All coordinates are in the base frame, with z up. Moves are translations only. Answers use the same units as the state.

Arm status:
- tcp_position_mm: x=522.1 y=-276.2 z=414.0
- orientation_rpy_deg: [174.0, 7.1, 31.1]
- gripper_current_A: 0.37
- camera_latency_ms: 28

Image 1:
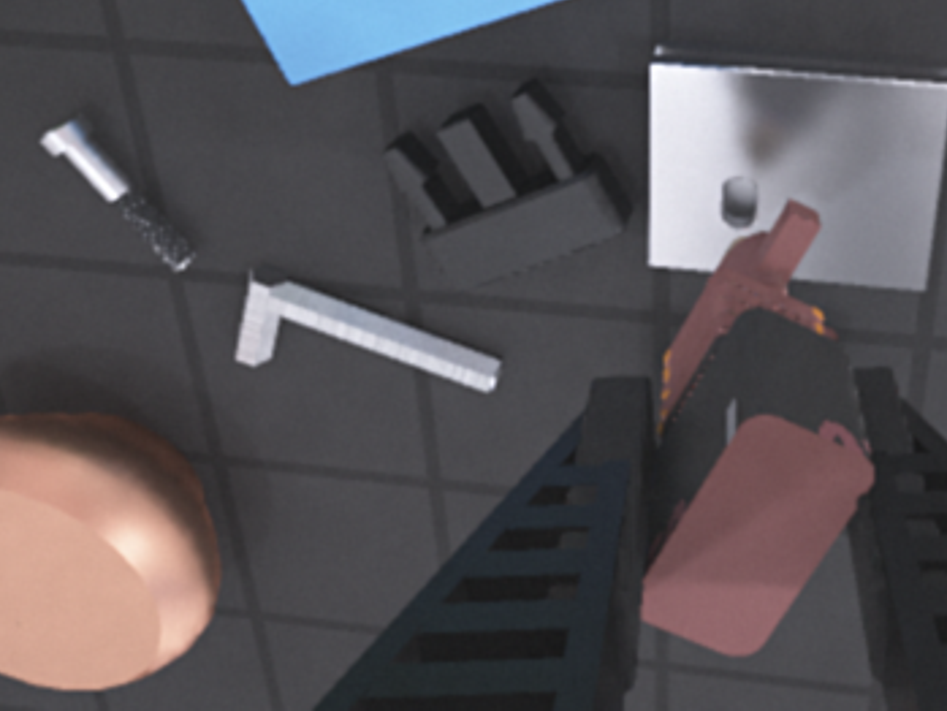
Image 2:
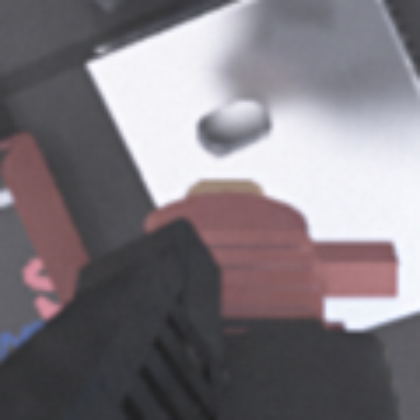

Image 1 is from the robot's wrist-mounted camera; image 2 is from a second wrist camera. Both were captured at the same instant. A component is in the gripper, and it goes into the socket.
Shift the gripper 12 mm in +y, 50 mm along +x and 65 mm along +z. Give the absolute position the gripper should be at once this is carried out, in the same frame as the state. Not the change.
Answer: x=572.1 y=-264.2 z=479.0
